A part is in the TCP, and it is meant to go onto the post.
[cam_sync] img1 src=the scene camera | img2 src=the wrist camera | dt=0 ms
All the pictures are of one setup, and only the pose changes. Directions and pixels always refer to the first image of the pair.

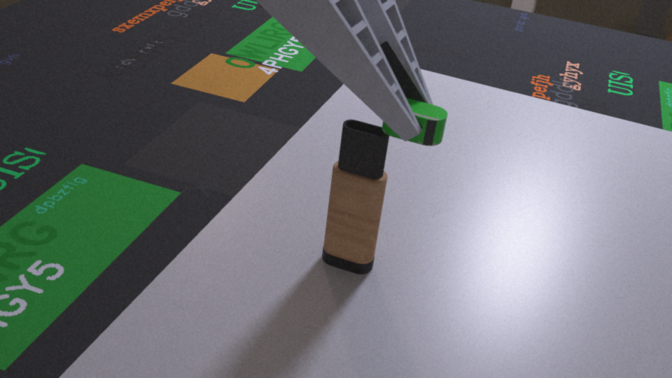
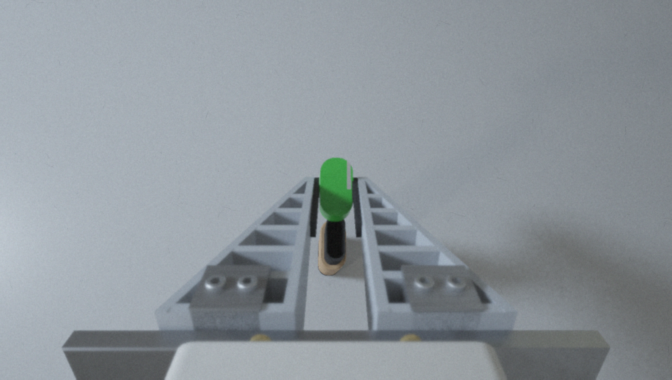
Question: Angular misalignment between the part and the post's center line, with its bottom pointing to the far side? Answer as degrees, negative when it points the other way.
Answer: 0
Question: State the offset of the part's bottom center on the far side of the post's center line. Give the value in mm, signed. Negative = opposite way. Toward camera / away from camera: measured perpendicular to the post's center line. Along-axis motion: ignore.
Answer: -4.0
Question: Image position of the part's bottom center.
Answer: (411, 134)

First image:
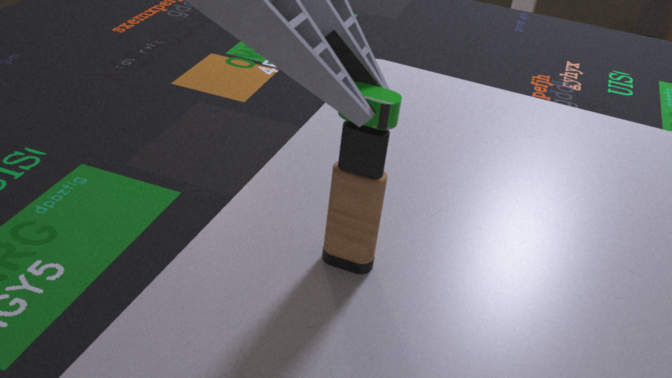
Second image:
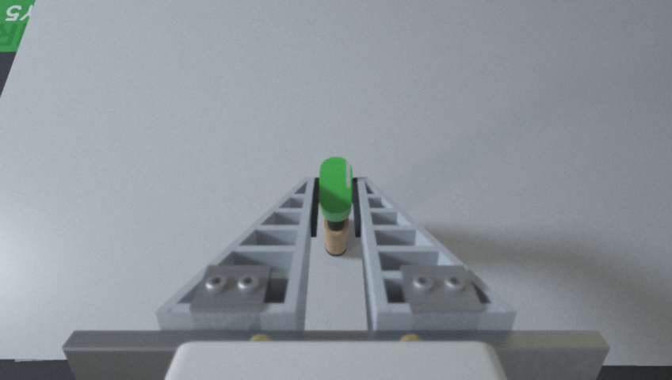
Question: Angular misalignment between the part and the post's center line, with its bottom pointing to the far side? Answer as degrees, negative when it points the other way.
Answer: 0
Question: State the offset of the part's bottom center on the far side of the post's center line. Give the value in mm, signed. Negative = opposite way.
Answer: 0.0
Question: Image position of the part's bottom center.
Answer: (367, 118)

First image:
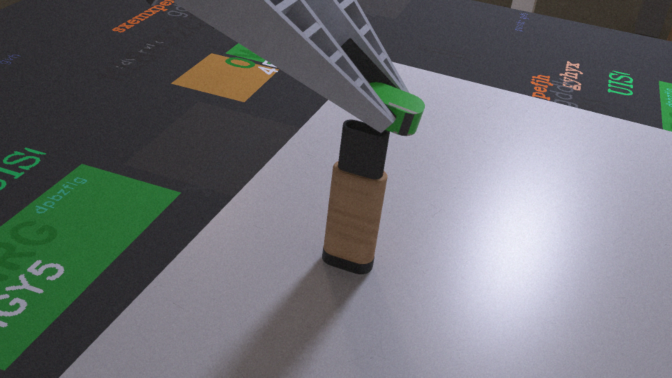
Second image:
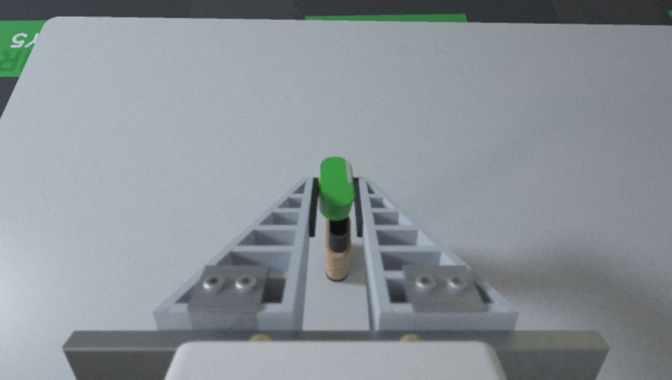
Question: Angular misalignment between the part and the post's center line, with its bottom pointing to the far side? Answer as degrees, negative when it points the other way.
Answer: 9
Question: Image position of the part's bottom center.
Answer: (387, 120)
